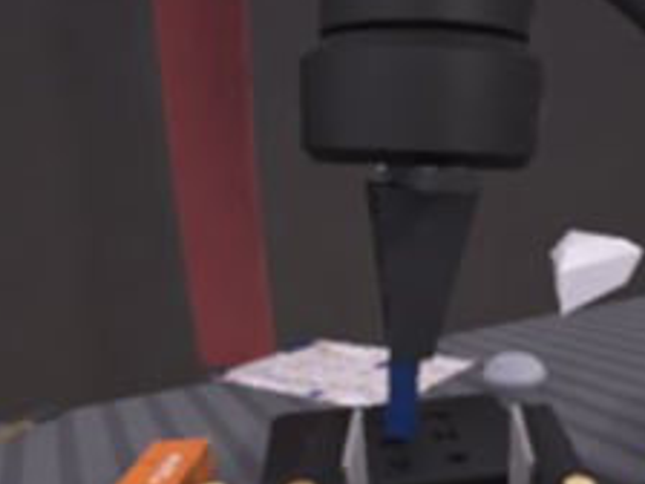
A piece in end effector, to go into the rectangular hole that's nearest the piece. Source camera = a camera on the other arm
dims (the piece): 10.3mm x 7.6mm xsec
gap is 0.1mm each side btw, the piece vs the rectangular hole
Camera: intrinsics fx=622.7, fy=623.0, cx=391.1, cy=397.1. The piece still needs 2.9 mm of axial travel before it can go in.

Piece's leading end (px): [401, 434]
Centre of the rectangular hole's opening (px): [392, 441]
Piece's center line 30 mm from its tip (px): [404, 362]
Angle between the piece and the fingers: 0°
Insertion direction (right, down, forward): [0.06, 0.94, 0.33]
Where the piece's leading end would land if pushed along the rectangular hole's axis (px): [401, 440]

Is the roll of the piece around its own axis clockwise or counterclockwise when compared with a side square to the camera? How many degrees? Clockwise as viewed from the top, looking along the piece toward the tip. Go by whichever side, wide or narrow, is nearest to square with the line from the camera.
Can't tell exactly from this view: somewhere between 38° clockwise and 14° counterclockwise. A closer look or another angle would help.

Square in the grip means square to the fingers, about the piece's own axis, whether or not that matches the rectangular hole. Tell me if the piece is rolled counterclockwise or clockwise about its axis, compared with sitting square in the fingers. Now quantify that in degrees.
Unclear from this view: somewhere between 40° clockwise and 12° counterclockwise. I'd look again from closer, or from another side.

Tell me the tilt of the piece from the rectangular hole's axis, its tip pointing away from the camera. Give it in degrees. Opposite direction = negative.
+2

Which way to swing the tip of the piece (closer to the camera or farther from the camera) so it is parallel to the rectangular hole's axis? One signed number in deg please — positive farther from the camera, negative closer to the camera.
-2

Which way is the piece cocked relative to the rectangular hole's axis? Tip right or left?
Left

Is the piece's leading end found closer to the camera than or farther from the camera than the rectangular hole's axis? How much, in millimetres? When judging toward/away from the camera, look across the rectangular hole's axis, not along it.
Unclear from this view: somewhere between 5.0 mm closer and 8.0 mm farther. I'd look again from closer, or from another side.

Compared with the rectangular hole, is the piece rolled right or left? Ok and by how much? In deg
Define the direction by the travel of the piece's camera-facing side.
Hard to tell from this view: probably between 67° left and 15° left. A closer look or another angle would help.
